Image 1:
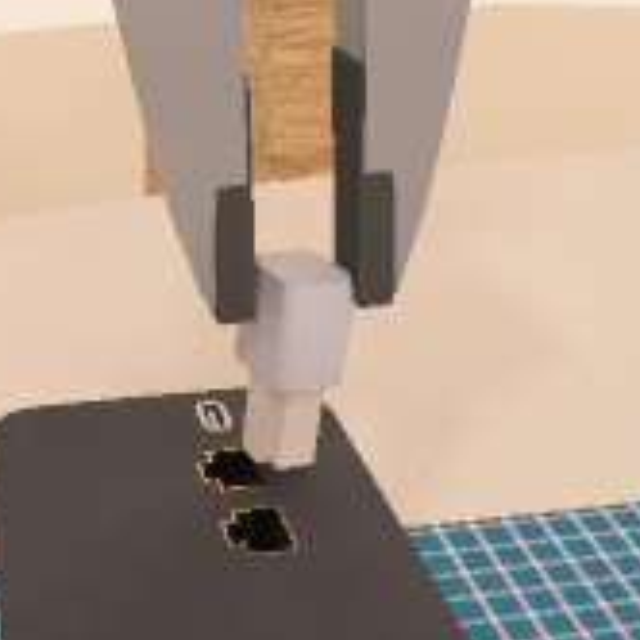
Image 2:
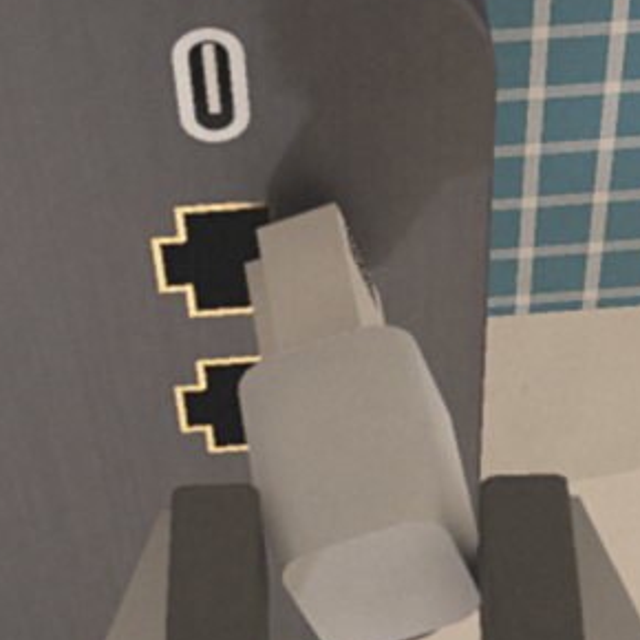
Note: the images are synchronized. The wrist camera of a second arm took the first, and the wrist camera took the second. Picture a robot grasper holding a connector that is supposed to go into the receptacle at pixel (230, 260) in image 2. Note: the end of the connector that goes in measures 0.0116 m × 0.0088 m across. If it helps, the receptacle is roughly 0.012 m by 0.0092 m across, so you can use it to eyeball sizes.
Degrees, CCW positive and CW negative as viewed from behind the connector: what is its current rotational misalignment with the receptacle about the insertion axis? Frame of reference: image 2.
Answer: 16°

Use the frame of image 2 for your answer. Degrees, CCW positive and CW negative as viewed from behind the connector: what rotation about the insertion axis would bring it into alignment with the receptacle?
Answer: -16°

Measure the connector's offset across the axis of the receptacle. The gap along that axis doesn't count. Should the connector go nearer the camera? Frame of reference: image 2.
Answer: No

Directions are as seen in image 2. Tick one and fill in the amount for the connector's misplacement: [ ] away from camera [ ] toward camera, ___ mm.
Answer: Toward camera, 1.3 mm

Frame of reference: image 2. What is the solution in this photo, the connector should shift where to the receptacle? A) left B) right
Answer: A

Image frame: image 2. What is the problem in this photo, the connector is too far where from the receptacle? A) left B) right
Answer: B

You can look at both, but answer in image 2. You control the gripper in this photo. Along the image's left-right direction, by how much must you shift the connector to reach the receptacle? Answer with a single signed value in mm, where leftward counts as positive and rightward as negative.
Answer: +7.1 mm

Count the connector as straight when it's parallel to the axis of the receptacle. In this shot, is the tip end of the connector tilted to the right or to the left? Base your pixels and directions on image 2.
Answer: It's tilted to the left.

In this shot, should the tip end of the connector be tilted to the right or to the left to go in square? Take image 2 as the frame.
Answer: It should be tilted to the right.
